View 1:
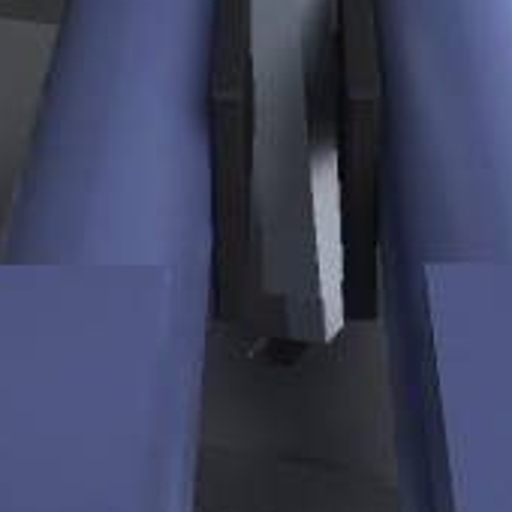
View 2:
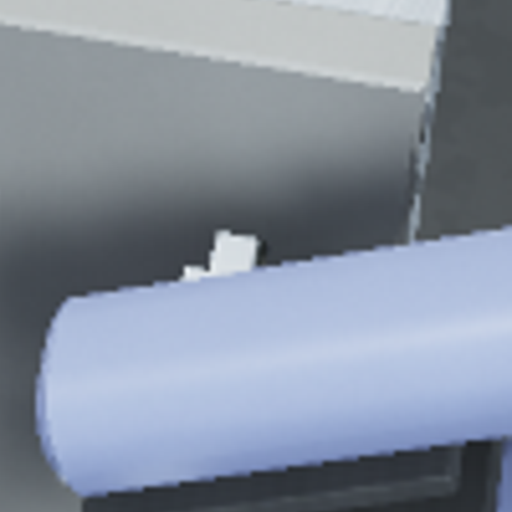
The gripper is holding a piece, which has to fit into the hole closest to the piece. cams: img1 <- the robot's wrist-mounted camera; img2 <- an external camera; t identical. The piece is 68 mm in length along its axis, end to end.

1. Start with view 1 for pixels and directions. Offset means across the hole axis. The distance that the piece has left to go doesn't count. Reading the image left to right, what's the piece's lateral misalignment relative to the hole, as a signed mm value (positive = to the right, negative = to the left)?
+3.5 mm
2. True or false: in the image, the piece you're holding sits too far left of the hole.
False
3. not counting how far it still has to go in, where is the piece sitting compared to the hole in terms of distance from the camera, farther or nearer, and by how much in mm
nearer, 1.2 mm
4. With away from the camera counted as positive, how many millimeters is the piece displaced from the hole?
-1.2 mm
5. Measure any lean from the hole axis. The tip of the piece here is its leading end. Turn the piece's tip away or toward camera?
away
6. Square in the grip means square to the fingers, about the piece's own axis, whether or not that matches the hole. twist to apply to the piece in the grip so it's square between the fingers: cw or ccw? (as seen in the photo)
ccw
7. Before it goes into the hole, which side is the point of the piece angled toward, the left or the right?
It's angled toward the right.
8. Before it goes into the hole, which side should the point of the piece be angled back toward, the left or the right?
It should be angled back toward the left.
